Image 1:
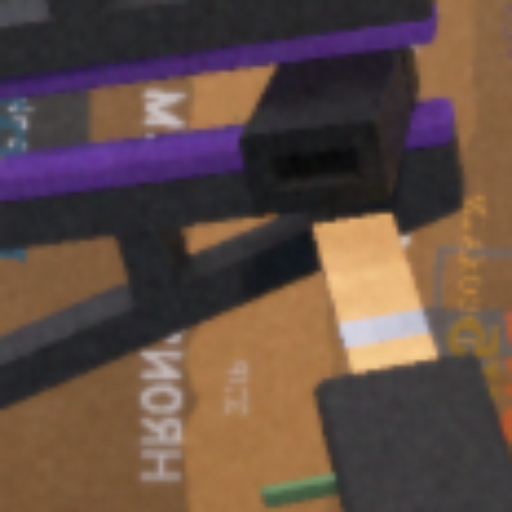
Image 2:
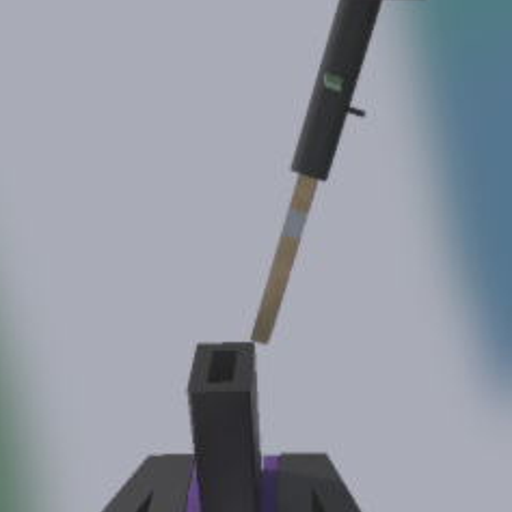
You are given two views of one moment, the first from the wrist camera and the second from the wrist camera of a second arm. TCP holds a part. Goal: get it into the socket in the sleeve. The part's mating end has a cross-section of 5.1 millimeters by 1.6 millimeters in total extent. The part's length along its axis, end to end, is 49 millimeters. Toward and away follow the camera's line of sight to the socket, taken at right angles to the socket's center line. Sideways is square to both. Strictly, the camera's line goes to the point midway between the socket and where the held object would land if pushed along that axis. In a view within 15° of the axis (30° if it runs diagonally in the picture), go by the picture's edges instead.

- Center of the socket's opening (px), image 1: [314, 169]
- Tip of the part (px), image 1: [353, 228]
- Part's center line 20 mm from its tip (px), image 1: [416, 445]
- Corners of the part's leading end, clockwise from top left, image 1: [312, 224], [391, 211], [393, 231], [315, 244]
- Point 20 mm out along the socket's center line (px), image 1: [263, 302]
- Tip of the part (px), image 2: [261, 337]
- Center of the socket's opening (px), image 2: [222, 365]
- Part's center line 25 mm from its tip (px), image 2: [347, 47]
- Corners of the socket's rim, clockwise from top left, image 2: [212, 350], [237, 350], [233, 382], [206, 382]
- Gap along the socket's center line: 1.8 mm
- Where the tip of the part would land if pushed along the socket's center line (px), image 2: [262, 354]
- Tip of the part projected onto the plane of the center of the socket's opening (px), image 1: [356, 217]

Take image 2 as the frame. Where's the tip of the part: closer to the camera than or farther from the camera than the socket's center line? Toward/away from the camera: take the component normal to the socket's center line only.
Farther

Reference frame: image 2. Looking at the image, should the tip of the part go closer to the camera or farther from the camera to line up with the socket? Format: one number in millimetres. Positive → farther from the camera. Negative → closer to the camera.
-1.8

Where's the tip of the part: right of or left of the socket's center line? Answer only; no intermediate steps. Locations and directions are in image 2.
Right

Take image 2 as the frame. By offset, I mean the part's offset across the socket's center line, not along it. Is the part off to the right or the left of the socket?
It's off to the right.

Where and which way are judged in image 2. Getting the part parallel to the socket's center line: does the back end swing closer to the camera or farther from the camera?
Closer

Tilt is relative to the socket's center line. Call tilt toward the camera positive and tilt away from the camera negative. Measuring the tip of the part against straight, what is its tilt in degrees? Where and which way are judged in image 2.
+13°

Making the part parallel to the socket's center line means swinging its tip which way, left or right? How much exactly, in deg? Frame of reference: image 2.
Right, 19°

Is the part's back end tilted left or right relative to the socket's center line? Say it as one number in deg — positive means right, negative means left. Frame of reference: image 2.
19

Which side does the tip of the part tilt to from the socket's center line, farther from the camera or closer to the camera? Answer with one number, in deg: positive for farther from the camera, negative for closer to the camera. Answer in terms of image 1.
-9

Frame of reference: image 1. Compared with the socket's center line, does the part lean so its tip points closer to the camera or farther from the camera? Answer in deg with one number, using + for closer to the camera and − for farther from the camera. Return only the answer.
9
